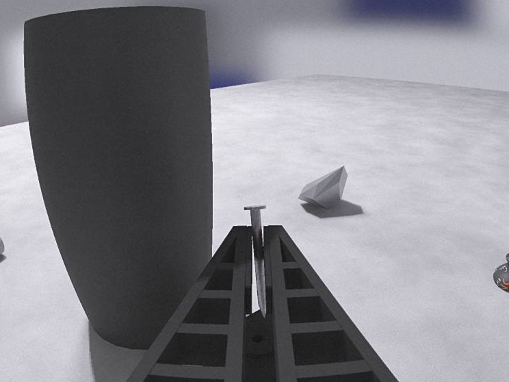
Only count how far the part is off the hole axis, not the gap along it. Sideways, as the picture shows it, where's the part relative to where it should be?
Too far right

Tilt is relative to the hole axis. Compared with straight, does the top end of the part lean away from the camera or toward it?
away

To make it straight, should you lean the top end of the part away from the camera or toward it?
toward

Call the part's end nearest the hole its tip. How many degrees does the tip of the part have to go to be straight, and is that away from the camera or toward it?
21°, away from the camera

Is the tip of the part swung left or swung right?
It's swung right.

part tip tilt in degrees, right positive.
4

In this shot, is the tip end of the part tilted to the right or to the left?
It's tilted to the right.

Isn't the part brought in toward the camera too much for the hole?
Yes

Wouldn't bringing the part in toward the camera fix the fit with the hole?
No
